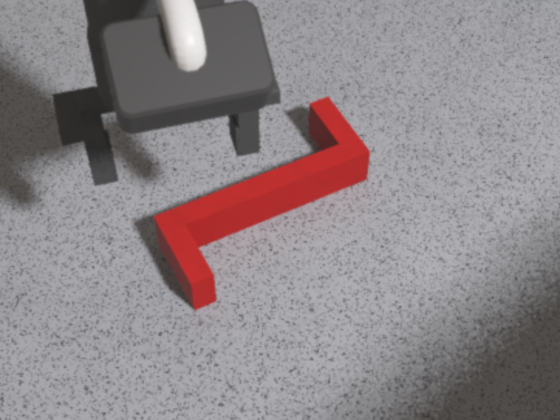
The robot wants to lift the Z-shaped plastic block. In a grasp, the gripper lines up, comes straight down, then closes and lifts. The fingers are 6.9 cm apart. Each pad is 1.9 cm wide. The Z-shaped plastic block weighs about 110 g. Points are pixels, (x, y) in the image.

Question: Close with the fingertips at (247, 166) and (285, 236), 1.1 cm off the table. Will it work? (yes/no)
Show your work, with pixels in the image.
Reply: Way in: clear.
The fingers overlap it by 2.0 cm from their tips.
Width at the pads: 1.6 cm
Once gripped, the pads press on it head-on.
Weight: about 110 g
Center of mass: (265, 197), 0.1 cm horizontally from the middle of where it's gripped
The pads can hold that.
Answer: yes
